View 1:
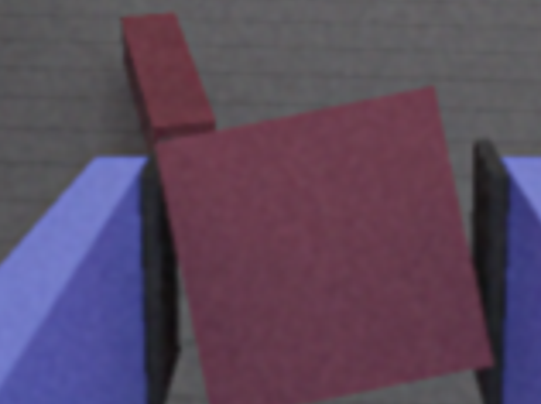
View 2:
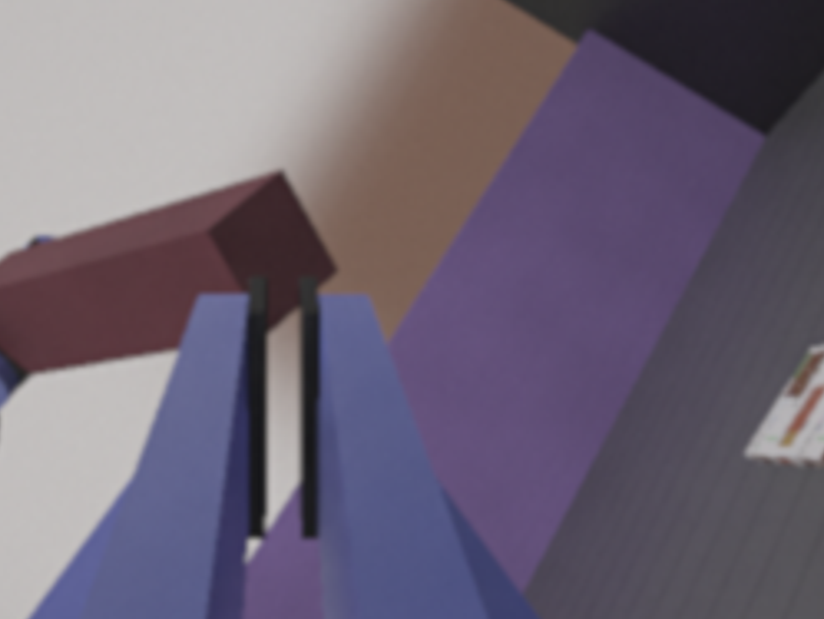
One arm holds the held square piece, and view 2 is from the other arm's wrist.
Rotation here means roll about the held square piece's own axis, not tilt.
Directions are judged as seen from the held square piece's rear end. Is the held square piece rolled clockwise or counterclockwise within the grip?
counterclockwise
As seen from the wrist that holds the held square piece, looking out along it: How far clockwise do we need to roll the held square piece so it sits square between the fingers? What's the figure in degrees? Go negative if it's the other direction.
12
